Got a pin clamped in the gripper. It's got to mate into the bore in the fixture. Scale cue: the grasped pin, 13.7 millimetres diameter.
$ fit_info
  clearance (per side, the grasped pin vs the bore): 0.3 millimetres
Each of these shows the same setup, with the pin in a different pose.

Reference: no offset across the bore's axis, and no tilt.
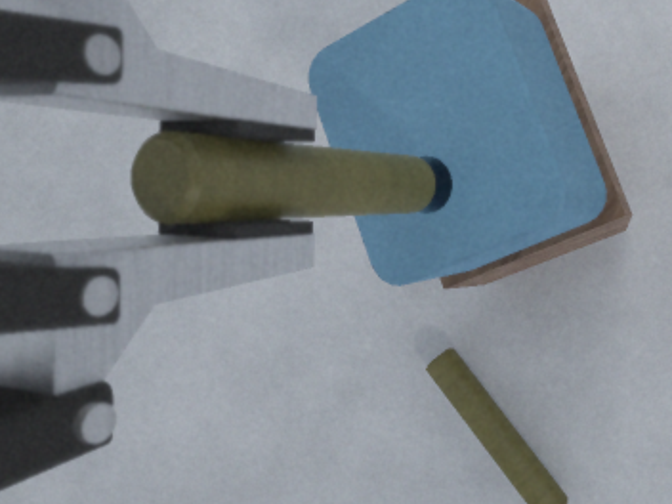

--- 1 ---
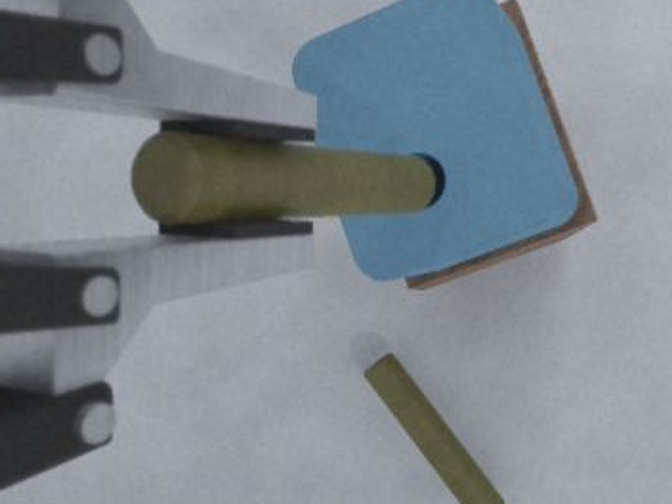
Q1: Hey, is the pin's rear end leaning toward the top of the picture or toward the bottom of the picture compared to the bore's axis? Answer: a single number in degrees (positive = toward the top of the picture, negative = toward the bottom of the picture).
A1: -4

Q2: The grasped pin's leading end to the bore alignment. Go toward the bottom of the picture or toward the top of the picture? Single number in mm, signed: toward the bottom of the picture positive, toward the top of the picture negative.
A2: -1.0
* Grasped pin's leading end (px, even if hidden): [412, 184]
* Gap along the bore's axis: 8.2 mm

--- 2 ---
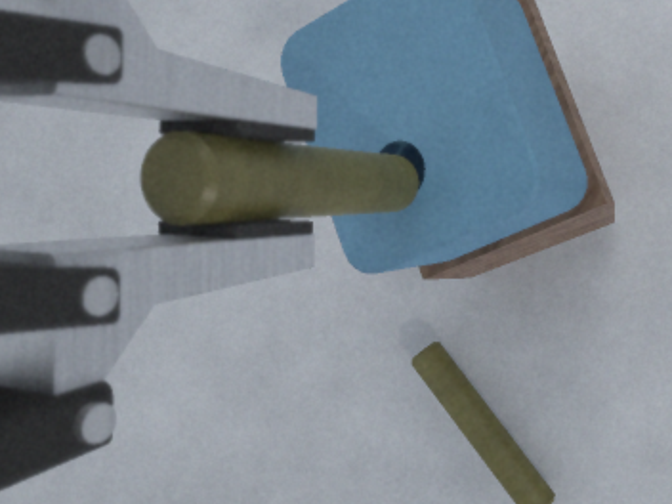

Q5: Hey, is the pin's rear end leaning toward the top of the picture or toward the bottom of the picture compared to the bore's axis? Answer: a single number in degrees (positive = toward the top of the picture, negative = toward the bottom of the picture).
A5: 0

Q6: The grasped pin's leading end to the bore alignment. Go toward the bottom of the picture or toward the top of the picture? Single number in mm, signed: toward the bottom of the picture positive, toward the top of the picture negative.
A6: -3.3
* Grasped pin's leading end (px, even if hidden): [394, 183]
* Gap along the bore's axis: 0.7 mm

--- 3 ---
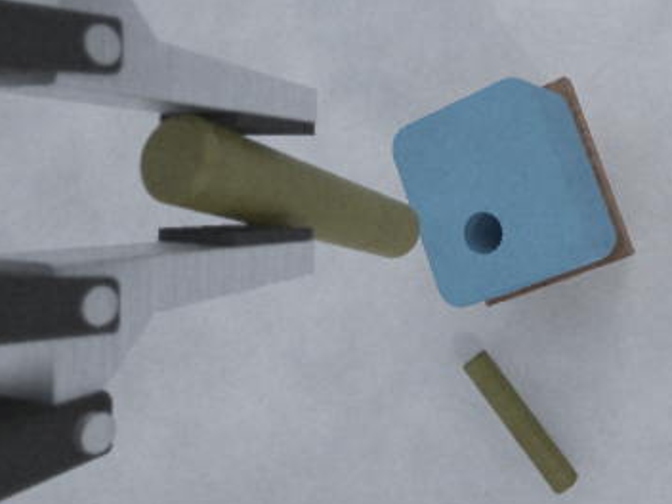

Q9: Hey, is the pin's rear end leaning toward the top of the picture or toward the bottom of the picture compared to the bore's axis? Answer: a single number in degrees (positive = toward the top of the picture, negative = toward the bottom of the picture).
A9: 10

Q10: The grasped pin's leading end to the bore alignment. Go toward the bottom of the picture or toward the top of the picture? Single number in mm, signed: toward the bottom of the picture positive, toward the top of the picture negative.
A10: 3.2
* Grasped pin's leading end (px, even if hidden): [396, 230]
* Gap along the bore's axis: 70.4 mm

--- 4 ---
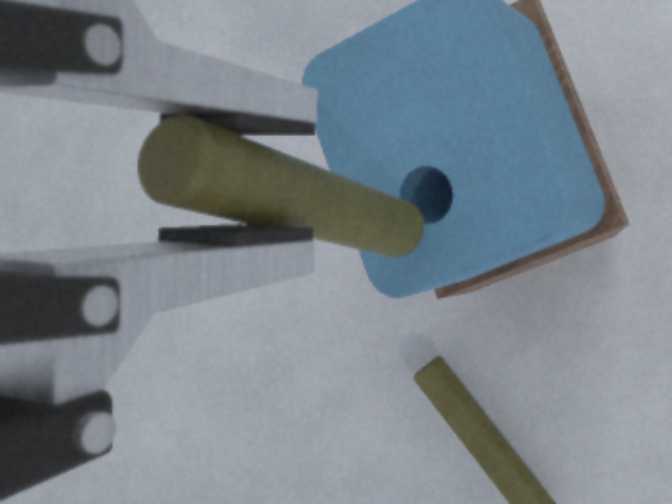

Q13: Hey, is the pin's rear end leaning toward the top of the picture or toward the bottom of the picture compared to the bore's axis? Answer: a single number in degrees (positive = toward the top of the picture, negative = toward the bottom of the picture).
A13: 11

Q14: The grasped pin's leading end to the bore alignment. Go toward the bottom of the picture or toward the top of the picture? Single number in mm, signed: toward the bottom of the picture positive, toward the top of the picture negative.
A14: -7.9
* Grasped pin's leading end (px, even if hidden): [400, 229]
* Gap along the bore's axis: 4.5 mm

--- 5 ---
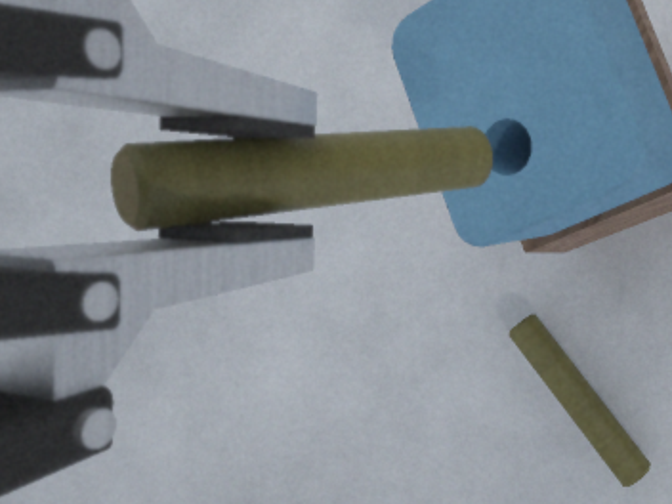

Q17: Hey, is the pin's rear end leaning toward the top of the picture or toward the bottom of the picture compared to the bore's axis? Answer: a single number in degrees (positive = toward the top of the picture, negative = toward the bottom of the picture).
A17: -5

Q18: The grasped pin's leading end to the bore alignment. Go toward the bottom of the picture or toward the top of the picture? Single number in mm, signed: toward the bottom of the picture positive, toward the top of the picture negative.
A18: -2.6
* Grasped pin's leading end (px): [475, 156]
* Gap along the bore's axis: 20.3 mm

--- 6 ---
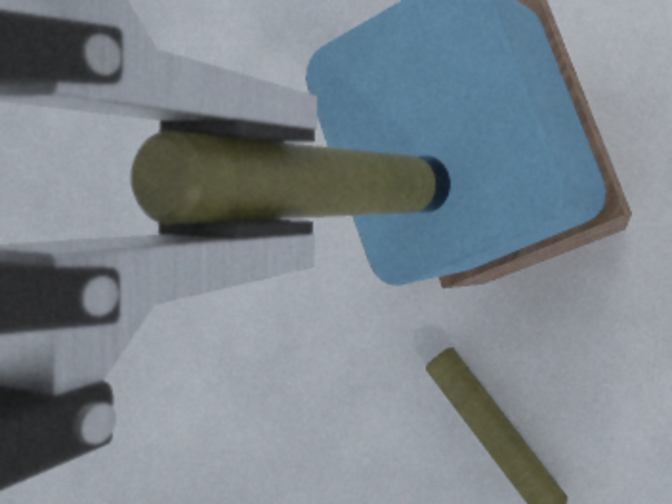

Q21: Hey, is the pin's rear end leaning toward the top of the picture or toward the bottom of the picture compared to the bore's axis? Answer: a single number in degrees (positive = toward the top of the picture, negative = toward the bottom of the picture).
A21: 0

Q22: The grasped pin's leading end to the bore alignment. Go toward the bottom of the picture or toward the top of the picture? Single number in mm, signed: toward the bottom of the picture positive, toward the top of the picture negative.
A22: -0.1
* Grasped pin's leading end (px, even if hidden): [412, 184]
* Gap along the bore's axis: 5.9 mm

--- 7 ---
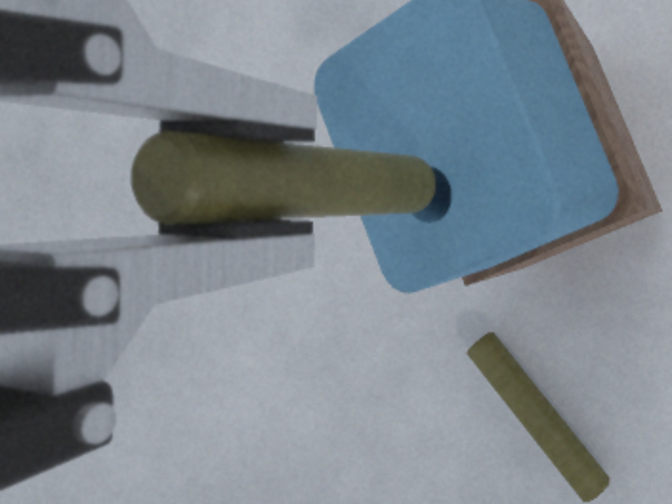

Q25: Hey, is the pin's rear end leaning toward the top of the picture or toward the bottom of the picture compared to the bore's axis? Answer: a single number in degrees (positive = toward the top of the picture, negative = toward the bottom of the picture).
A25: 4

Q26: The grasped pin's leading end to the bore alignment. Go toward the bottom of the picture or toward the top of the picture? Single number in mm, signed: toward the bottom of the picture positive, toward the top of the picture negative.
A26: 2.9
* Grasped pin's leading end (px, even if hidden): [412, 184]
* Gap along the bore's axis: 7.0 mm
